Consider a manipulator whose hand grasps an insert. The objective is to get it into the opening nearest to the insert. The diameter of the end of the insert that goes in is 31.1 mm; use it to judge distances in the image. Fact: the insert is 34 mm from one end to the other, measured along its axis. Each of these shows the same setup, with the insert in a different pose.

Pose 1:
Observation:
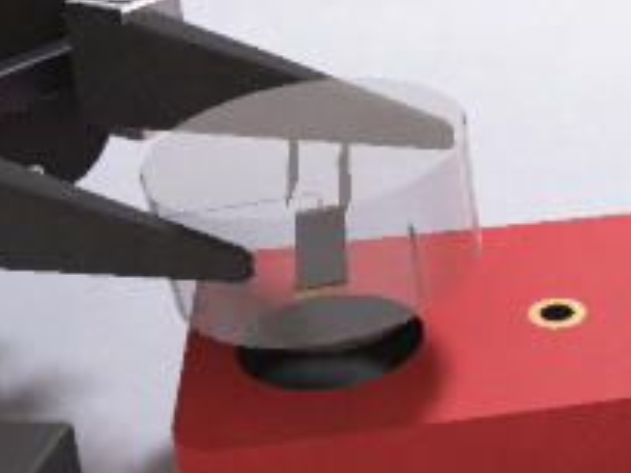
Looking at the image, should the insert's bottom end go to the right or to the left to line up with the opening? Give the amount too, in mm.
2.1 mm left

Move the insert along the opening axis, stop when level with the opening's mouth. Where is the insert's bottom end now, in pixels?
(342, 331)

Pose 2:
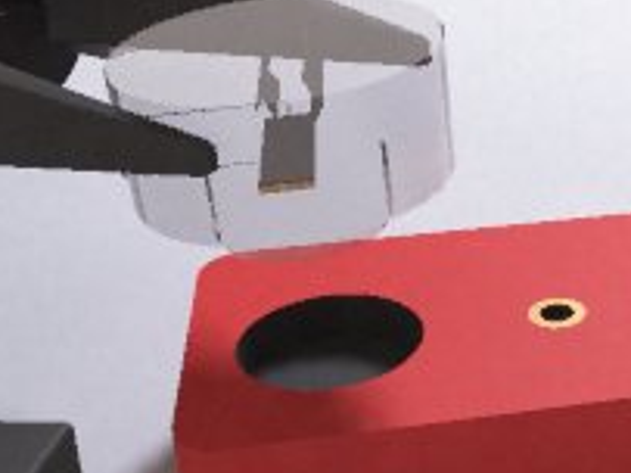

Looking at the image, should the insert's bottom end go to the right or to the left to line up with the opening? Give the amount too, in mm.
2.2 mm right

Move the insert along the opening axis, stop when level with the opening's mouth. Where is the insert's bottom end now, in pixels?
(318, 336)

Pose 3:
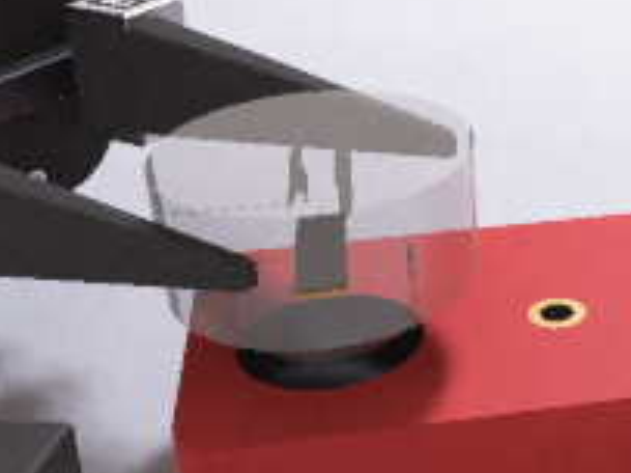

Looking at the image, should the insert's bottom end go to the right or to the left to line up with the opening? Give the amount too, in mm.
0.5 mm left

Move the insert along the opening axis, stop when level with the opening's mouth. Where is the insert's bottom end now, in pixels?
(333, 337)

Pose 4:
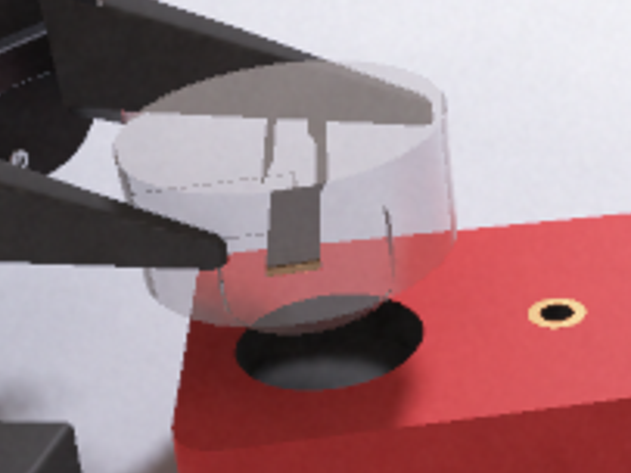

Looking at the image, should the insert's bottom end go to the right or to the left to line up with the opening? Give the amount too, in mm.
2.4 mm right

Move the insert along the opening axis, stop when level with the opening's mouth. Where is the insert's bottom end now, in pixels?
(316, 335)

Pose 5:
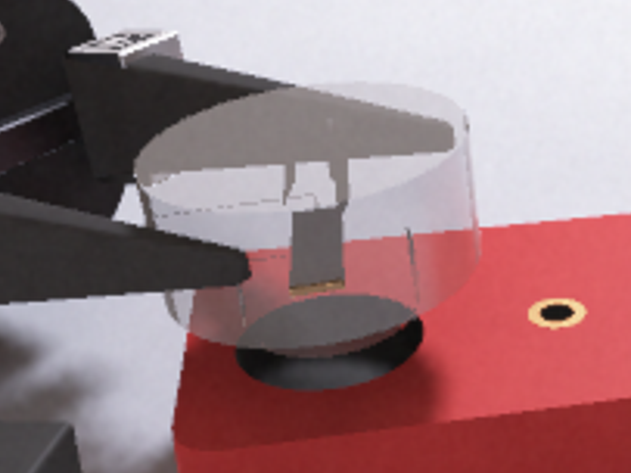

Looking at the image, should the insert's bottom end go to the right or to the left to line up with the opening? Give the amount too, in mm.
1.1 mm left

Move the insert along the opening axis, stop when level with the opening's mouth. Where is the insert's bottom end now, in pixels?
(337, 347)
